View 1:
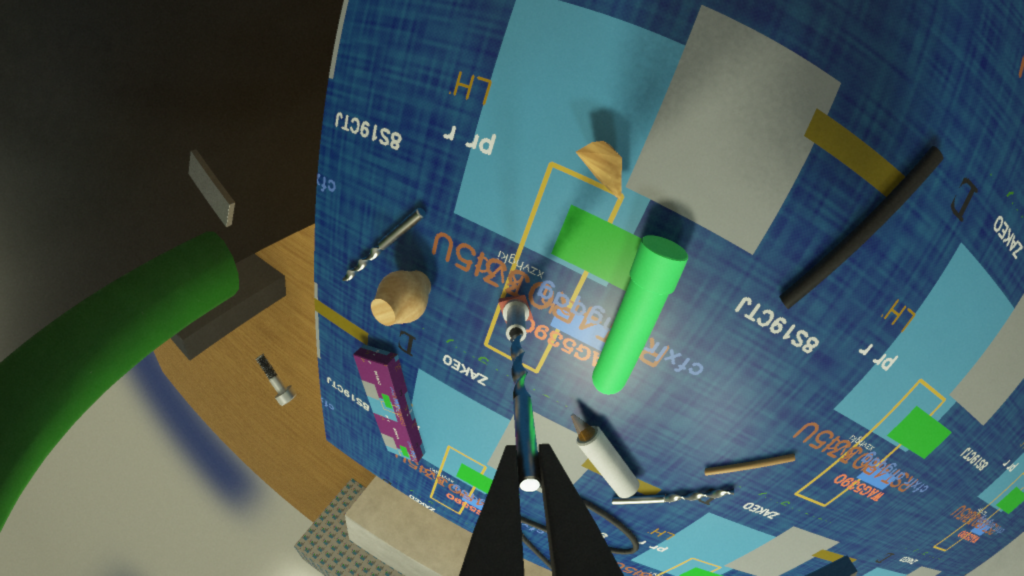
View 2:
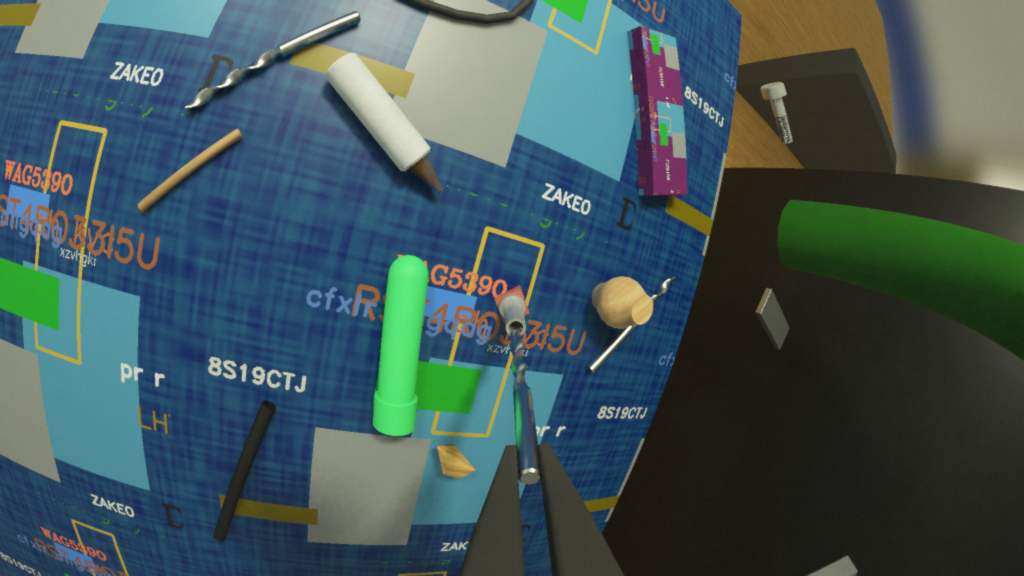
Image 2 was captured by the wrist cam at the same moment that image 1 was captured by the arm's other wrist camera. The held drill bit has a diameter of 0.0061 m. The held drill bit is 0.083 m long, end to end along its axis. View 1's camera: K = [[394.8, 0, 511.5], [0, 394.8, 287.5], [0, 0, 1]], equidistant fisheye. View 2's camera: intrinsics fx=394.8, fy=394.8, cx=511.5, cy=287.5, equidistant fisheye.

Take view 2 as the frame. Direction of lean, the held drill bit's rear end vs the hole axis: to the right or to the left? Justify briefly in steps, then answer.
Leading end at (516, 331)
50 mm back along its center line: (523, 401)
If it were straight, that would be at (528, 400)
The difference has a component of 5.8 px to the left
At about 3.11 px/mm, that's 5.8 / 3.11 = 1.9 mm
Its rear end leans asin(1.9 / 50) = 2° that way, so its leading end points to the right
So: left

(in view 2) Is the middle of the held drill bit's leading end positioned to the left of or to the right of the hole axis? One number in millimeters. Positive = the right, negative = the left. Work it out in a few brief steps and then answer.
Leading end at (516, 331), hole at (515, 327)
Gap along the axis ≈ 3.7 mm
Pushed straight in, it lands at (515, 327)
Its miss has a component of 0.2 px to the left
Scale that way ≈ 2.27 px/mm
Offset = 0.2 / 2.27 = 0.1 mm
So: -0.1
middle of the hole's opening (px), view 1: (516, 333)
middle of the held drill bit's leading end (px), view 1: (516, 337)
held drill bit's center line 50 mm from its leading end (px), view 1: (522, 408)
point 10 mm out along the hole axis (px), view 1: (516, 344)
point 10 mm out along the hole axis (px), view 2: (517, 338)
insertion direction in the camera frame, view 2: [-0.07, -0.35, 0.94]
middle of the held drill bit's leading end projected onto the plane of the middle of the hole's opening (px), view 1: (516, 333)
